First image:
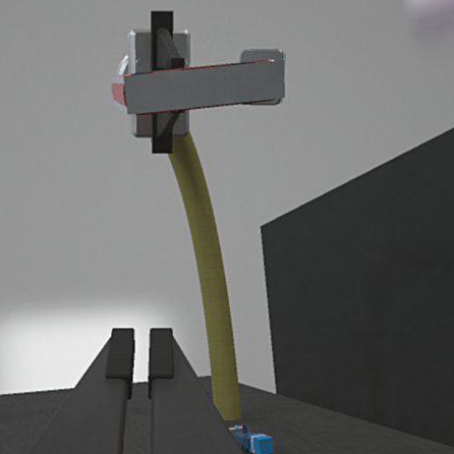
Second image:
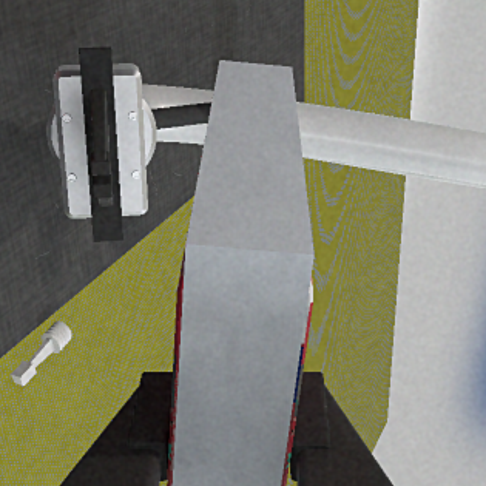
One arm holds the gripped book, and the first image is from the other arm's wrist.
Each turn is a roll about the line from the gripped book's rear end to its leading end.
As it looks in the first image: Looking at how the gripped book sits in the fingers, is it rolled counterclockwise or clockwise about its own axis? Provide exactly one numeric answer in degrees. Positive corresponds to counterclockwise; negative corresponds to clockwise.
5
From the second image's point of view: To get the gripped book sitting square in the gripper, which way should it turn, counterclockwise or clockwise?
counterclockwise
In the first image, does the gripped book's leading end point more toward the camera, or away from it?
toward
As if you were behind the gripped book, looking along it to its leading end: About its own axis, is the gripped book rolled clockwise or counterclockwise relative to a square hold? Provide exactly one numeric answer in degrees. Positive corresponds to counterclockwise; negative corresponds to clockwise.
-5
